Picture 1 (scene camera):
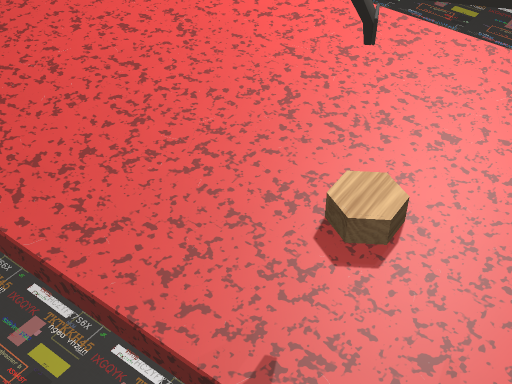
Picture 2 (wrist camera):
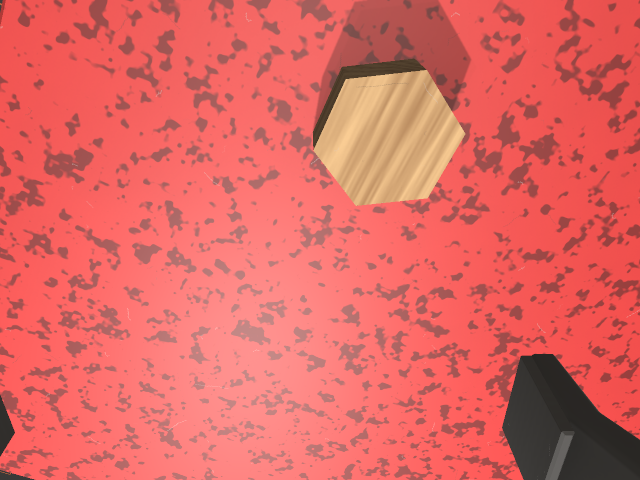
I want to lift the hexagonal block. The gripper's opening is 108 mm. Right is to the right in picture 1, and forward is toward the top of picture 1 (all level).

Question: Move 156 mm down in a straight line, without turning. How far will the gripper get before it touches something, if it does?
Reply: About 130 mm
